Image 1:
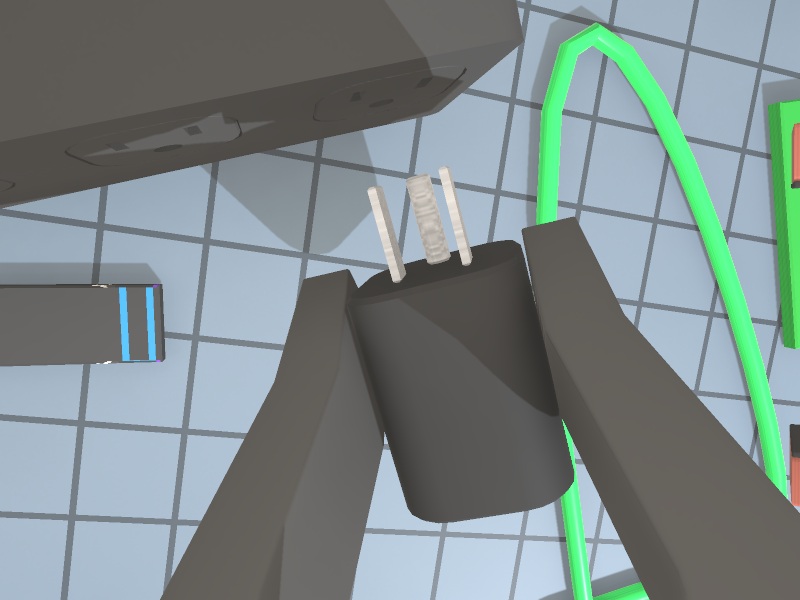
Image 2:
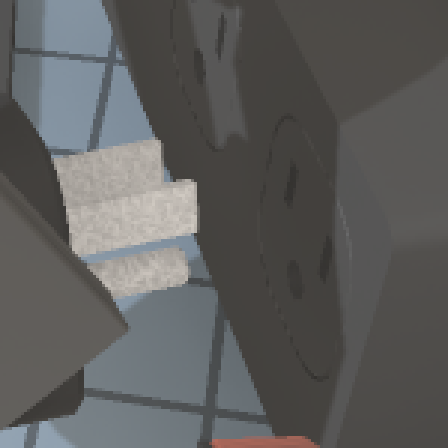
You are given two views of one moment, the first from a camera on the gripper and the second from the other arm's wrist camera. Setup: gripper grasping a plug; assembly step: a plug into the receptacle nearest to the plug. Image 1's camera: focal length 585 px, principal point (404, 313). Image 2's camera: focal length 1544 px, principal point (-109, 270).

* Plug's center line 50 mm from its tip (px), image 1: (478, 424)
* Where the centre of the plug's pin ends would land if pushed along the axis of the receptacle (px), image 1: (391, 85)

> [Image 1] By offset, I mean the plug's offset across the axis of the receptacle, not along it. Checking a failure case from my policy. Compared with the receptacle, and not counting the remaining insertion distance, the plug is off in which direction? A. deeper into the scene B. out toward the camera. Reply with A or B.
B

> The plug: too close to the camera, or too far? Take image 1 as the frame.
Too close

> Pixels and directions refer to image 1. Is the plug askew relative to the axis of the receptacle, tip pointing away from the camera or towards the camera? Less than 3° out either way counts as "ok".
ok

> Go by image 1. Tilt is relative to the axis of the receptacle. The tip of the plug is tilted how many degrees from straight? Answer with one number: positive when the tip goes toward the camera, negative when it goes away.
+2°
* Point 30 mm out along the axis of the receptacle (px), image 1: (421, 248)

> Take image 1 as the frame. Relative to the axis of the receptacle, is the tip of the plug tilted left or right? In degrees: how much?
Left, 2°
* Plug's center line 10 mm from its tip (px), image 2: (102, 237)
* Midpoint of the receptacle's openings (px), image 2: (301, 249)

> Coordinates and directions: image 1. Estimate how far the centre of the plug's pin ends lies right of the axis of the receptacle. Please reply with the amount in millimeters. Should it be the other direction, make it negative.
1.4

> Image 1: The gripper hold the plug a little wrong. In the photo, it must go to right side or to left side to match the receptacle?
Left side

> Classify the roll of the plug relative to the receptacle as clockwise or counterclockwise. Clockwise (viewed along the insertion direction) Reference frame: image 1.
Counterclockwise

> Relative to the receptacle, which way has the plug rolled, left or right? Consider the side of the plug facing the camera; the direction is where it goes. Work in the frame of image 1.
Left
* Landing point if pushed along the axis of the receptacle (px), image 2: (310, 201)
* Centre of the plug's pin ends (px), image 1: (412, 176)
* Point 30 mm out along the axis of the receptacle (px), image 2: (68, 285)
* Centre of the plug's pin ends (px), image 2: (181, 221)
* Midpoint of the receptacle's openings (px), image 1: (386, 96)
